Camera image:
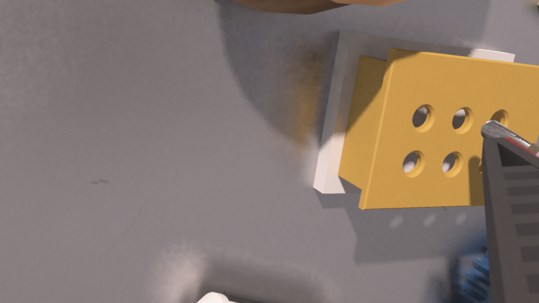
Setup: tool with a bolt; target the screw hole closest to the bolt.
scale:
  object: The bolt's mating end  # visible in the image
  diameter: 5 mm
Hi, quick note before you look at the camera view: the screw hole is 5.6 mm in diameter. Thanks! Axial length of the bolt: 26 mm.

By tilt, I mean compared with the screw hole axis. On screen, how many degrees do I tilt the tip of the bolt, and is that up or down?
8°, down
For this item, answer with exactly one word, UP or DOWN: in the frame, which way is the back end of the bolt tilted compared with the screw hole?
DOWN
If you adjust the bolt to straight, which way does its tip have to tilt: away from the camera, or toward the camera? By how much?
Toward the camera, 21 degrees
